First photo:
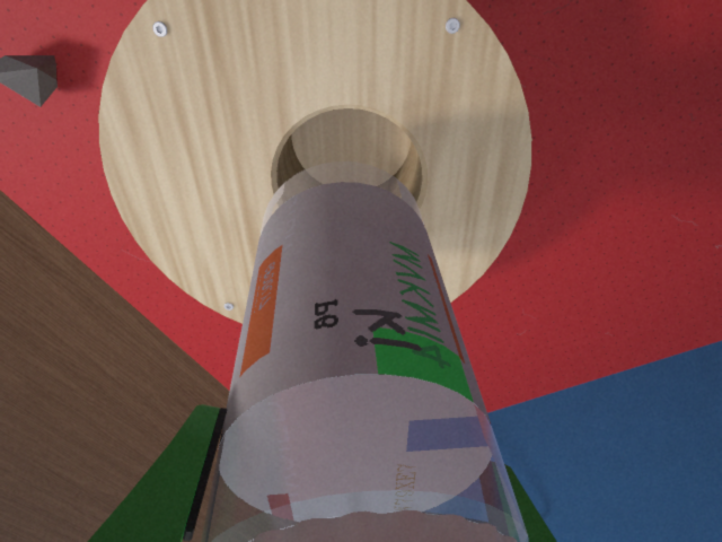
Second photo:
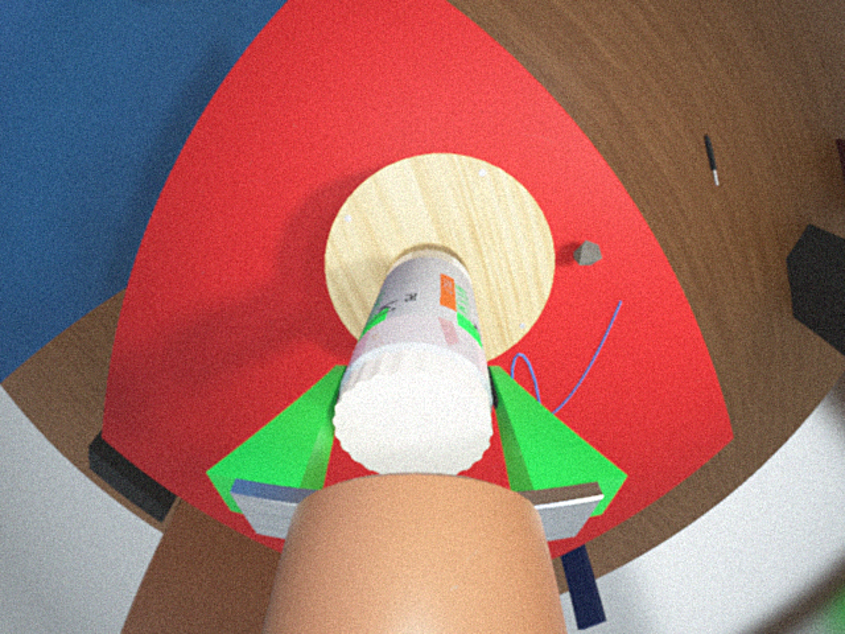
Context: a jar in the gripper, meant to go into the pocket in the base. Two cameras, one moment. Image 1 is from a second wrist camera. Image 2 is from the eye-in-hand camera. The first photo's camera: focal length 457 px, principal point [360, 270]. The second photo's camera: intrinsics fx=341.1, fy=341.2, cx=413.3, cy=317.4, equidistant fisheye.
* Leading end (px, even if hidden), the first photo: [342, 232]
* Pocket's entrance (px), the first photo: [349, 184]
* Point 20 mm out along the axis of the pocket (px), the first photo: [348, 208]
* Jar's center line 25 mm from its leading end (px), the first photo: [345, 276]
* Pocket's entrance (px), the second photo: [426, 284]
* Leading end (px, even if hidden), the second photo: [428, 291]
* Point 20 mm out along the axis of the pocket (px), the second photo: [427, 295]
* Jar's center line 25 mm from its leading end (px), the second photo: [426, 308]
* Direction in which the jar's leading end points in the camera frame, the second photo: [0.08, -0.46, 0.88]
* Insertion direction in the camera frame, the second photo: [0.01, -0.45, 0.89]
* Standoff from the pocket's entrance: 2.76 cm
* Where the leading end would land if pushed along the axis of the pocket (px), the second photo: [427, 276]
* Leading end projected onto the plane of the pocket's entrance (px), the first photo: [345, 196]
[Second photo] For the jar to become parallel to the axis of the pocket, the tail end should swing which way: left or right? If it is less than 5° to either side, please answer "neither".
neither
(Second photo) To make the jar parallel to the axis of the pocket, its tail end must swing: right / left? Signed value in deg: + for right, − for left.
+4
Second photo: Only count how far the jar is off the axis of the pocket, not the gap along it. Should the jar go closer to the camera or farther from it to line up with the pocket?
Farther
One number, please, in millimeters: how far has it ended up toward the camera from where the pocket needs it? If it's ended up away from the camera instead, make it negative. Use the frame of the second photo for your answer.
+5.8 mm
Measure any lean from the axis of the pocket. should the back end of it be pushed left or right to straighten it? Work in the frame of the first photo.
left
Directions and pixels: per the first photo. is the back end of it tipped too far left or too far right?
right
